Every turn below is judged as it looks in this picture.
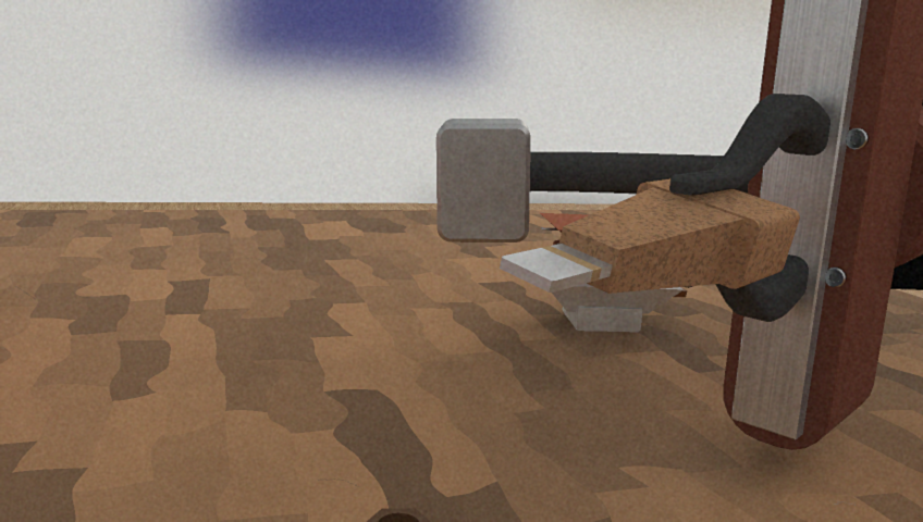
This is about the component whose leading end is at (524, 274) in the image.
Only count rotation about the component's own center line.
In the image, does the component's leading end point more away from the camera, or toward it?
toward
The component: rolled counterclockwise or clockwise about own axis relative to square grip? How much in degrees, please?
clockwise, 10°
